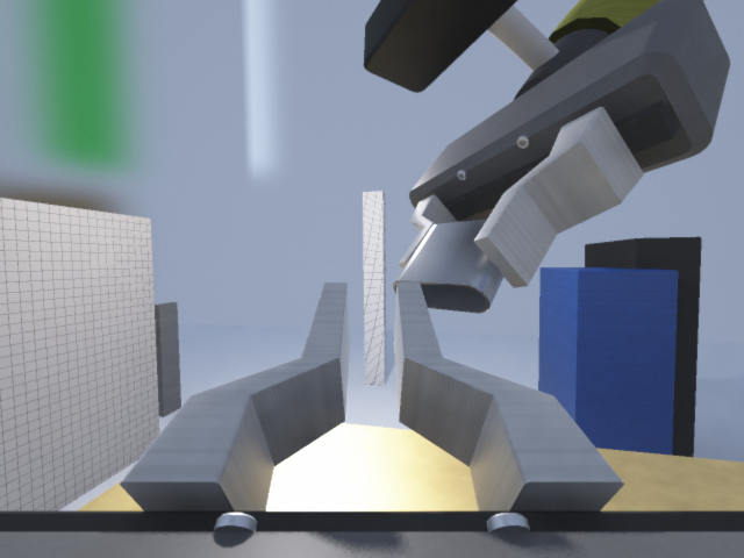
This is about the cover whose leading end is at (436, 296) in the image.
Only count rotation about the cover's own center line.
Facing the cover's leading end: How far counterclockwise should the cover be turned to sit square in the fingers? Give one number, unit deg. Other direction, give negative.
17.9
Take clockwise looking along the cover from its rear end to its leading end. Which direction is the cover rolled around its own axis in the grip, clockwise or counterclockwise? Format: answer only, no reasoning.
Counterclockwise
